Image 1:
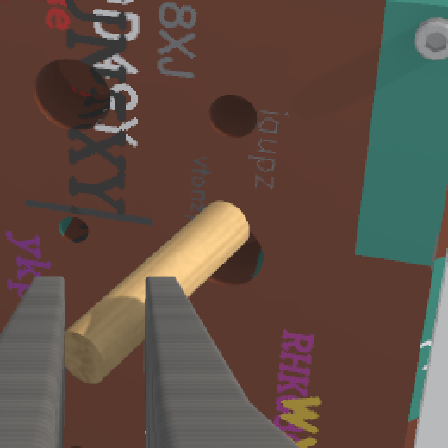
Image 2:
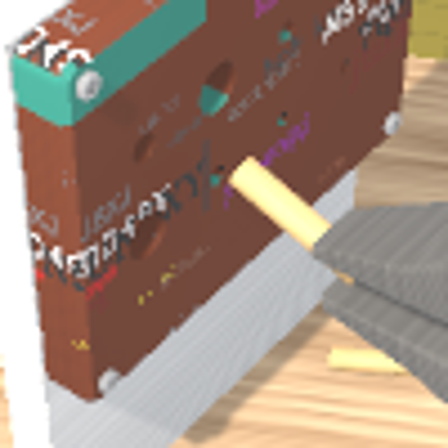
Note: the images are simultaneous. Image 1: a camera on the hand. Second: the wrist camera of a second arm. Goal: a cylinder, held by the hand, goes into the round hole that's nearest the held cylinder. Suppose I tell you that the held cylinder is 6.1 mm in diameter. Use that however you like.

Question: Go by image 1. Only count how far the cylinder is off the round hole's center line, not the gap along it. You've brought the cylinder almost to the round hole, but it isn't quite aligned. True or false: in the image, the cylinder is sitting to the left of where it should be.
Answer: False
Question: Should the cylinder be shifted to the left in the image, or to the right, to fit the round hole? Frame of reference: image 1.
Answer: It should be shifted to the left.
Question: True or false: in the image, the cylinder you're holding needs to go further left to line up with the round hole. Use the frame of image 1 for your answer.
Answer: True
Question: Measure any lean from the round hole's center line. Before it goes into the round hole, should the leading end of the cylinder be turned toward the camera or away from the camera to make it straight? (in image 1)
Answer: away
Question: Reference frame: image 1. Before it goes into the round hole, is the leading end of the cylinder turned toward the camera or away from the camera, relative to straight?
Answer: toward
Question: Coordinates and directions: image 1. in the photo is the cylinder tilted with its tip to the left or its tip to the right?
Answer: right
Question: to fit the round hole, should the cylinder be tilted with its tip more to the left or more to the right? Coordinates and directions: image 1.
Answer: left
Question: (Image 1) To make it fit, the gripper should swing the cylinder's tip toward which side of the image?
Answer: Left
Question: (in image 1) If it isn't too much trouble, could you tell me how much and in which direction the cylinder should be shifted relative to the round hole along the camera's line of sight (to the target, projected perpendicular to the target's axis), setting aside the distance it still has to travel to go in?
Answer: 2.3 mm toward the camera
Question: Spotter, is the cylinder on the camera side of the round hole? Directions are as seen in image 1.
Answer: No
